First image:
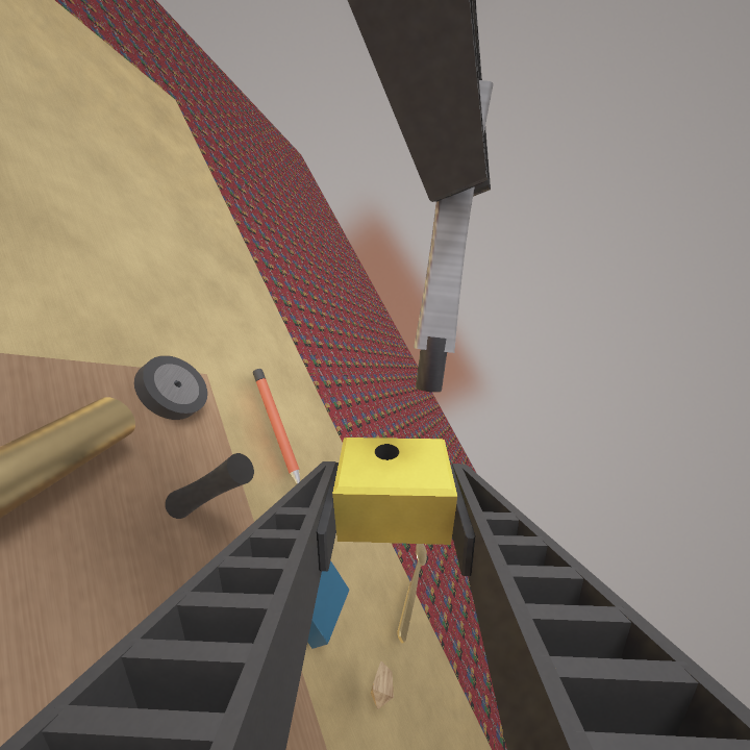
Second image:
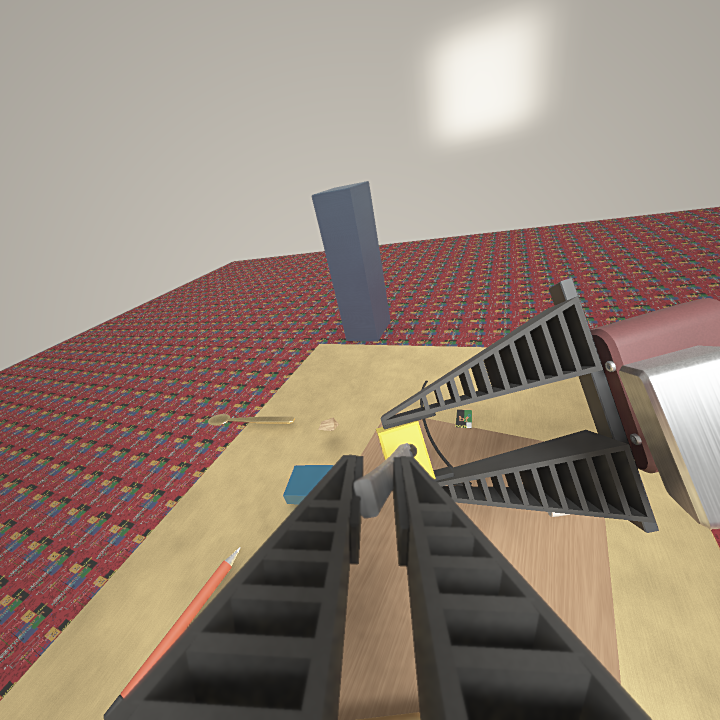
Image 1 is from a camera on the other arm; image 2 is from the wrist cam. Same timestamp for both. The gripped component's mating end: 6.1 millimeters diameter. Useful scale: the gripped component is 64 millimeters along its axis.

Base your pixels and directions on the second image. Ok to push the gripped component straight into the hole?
Not yet. Tilt the gripped component's tail end 20° to the right, pivoting on its tip. Move the gripped component 0.7 mm to the left and 10.3 mm toward the bottom of the picture. Then slide it straight in.
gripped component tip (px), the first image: [428, 389]
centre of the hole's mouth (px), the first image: [386, 451]
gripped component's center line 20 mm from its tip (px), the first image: [440, 302]
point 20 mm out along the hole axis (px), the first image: [387, 388]
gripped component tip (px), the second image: [410, 450]
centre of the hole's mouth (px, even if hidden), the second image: [401, 462]
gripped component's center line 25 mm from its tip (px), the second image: [398, 463]
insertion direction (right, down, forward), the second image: [-0.02, 0.07, 1.00]
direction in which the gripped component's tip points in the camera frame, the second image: [0.32, 0.08, 0.94]
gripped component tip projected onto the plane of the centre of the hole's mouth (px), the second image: [402, 441]
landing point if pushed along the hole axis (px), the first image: [423, 461]
